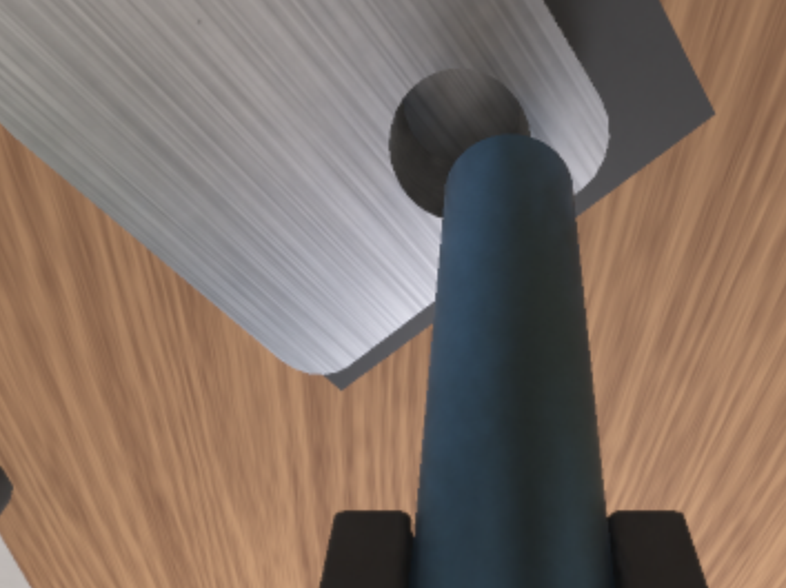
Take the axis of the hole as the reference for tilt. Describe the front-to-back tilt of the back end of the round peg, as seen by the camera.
Leaning away from the camera
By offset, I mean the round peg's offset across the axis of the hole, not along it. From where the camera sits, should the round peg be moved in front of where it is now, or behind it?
in front
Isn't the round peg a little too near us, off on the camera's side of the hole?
No
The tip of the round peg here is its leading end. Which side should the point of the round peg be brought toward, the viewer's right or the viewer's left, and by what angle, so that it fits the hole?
The viewer's left, 2.5°
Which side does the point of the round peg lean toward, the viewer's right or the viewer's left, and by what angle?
The viewer's right, 2.5°
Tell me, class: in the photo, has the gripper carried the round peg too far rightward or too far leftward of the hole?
It has carried it too far rightward.
